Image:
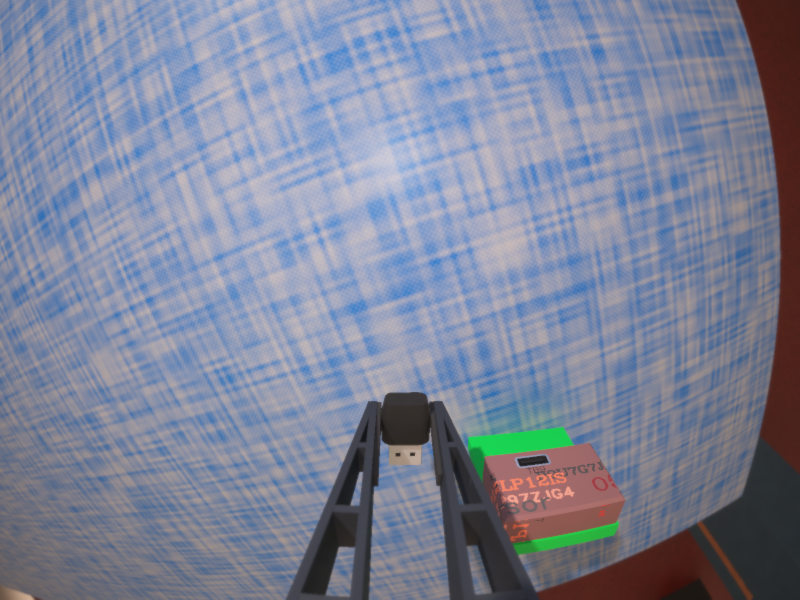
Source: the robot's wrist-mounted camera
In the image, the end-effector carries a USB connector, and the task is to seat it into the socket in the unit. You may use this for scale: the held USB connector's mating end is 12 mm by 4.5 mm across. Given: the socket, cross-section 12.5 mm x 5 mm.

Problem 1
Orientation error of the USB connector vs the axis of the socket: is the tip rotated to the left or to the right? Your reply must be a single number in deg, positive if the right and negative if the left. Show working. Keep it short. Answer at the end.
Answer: Tip at (404, 461)
20 mm back along its center line: (405, 420)
If it were straight, that would be at (403, 418)
The difference has a component of 2.9 px to the right
At about 2.84 px/mm, that's 2.9 / 2.84 = 1.0 mm
Its rear end leans asin(1.0 / 20) = 3° that way, so its tip points to the left
Answer: -3
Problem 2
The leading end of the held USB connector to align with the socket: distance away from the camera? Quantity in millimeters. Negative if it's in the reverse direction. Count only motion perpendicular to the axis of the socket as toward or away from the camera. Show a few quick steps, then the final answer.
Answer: Tip at (404, 461), socket at (532, 460)
Gap along the axis ≈ 7.0 mm
Pushed straight in, it lands at (405, 474)
Its miss has a component of 21.3 px nearer to the camera
Scale that way ≈ 1.69 px/mm
Offset = 21.3 / 1.69 = 12.6 mm
Answer: +12.6
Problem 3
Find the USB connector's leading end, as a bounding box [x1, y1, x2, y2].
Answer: [388, 456, 421, 465]
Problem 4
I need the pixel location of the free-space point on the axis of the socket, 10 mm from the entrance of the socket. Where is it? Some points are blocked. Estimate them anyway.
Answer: (536, 441)
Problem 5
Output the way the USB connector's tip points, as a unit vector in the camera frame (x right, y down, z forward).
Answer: [0.00, 0.92, 0.38]
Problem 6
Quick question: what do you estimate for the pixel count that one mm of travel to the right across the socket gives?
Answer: 2.4
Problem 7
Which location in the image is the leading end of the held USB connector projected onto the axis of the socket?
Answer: (535, 447)
